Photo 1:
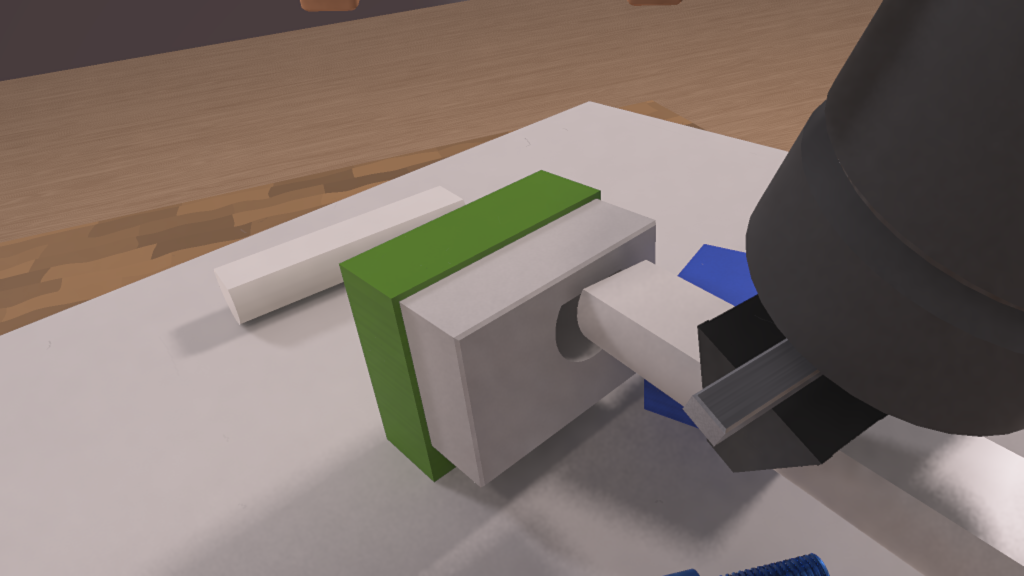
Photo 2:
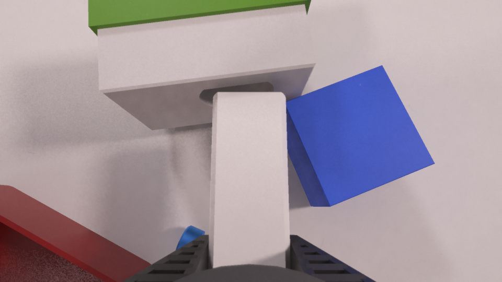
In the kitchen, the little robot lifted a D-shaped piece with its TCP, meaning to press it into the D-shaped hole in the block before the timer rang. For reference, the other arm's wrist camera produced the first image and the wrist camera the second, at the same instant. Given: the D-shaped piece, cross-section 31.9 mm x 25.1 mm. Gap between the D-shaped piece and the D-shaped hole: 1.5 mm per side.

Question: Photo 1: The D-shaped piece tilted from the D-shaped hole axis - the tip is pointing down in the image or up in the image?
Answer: up

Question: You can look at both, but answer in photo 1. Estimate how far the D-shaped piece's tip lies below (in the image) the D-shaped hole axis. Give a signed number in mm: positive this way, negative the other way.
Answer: -7.9

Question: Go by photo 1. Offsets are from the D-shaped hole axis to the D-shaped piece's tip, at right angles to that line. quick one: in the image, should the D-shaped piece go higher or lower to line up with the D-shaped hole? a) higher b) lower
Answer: b

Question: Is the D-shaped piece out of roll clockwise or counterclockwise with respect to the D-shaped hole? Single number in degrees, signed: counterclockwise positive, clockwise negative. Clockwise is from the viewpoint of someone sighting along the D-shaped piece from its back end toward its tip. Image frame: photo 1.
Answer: -1

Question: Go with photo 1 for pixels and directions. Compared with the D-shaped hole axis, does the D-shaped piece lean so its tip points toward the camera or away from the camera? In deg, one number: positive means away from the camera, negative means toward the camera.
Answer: 6
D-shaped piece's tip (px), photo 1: (615, 298)
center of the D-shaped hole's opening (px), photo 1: (593, 313)
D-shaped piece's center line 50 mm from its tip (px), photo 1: (738, 372)
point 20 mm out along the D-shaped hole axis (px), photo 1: (640, 337)
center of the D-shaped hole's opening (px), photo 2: (237, 94)
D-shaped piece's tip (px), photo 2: (249, 100)
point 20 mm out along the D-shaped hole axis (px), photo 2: (242, 136)
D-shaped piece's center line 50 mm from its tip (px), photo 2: (249, 216)
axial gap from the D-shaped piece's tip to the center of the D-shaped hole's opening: 5.6 mm
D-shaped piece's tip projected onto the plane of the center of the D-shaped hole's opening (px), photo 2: (247, 88)
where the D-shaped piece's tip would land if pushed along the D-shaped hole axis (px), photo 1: (603, 291)
